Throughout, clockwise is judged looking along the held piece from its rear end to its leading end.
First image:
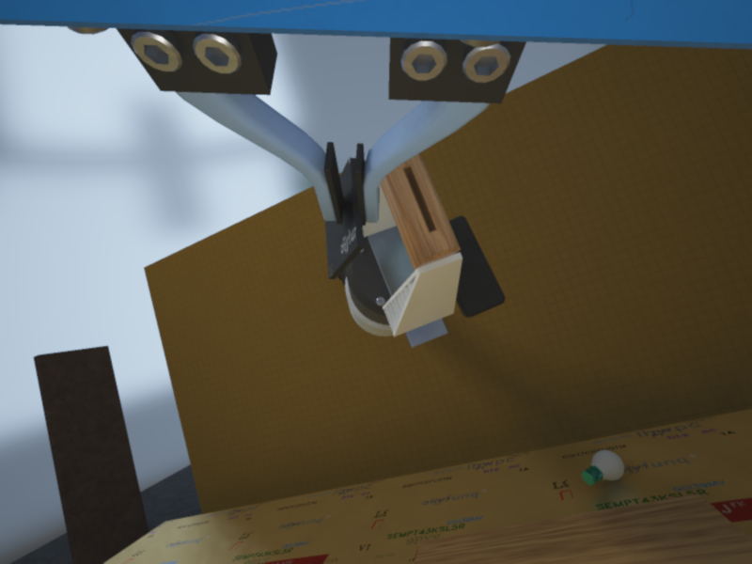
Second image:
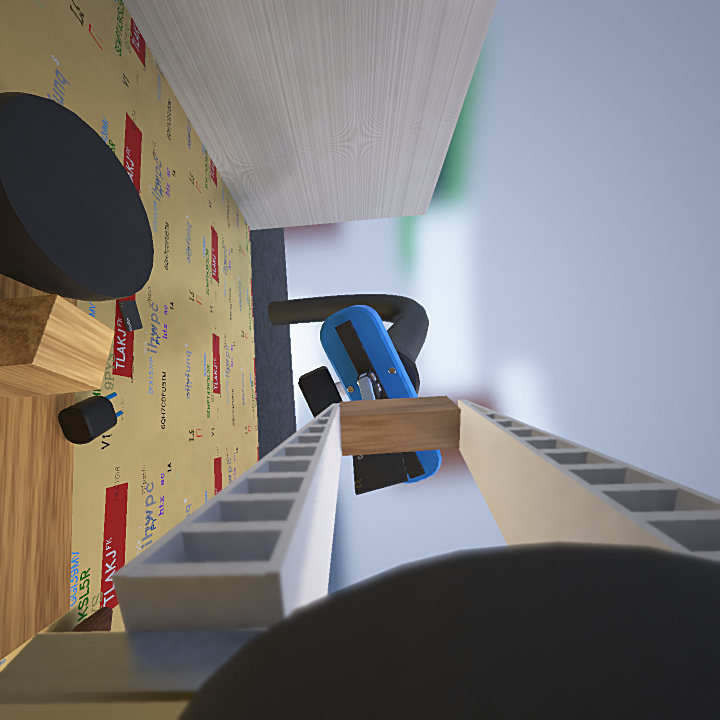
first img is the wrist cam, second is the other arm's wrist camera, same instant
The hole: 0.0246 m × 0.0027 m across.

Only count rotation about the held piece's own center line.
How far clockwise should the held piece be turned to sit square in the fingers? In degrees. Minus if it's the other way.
+9
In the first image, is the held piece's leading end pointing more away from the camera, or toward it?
away
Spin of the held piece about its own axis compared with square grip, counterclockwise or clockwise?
counterclockwise
